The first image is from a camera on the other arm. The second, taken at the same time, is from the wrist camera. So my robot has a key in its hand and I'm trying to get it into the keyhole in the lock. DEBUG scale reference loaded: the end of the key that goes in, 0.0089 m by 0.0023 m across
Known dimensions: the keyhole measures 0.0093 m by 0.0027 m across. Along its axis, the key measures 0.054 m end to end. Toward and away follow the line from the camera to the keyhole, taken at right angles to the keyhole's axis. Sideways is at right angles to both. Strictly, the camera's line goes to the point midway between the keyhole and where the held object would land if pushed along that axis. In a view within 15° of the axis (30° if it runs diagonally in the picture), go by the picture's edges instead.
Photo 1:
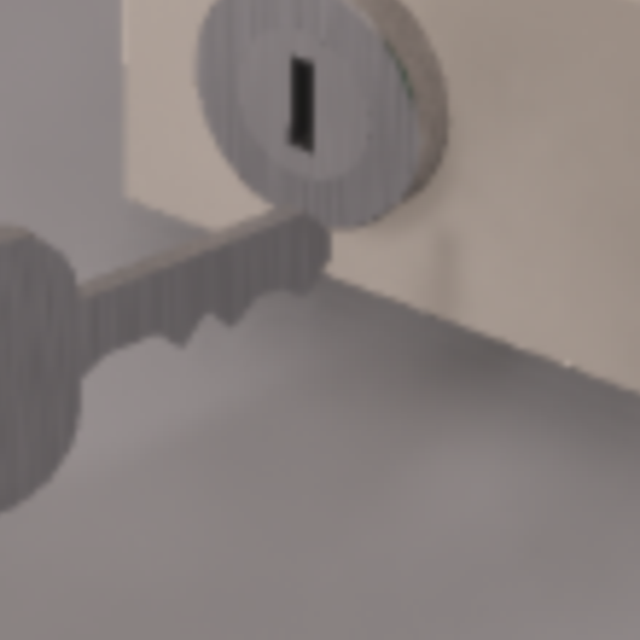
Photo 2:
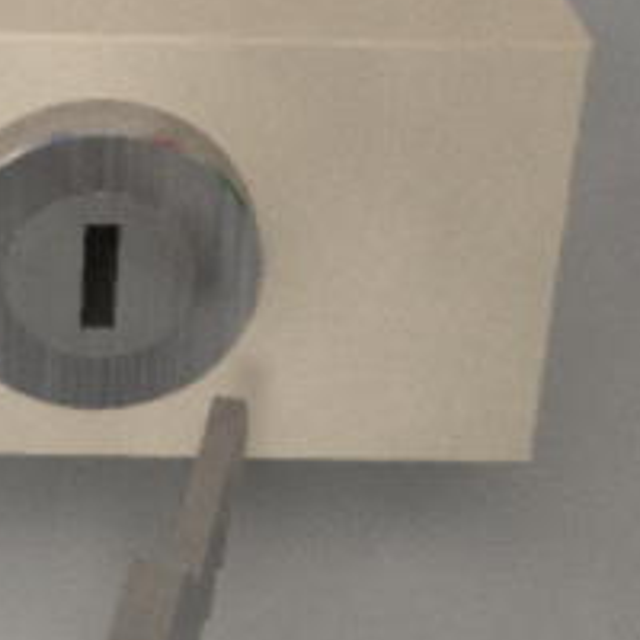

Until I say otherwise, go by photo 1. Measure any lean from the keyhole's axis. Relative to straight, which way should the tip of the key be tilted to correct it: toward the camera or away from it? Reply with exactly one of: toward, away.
away
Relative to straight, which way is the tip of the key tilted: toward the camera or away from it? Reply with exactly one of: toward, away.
toward
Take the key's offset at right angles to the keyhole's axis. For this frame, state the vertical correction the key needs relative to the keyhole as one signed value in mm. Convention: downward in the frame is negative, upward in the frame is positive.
+11.3 mm
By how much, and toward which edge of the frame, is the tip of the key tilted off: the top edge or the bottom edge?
10° toward the bottom edge
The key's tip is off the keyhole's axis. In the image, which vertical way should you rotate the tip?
Up
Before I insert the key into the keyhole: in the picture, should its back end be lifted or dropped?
Dropped
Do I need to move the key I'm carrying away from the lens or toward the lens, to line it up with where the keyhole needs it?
I need to move it away from the lens.
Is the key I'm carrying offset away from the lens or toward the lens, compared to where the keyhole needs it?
It's offset toward the lens.
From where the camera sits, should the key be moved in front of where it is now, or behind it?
behind
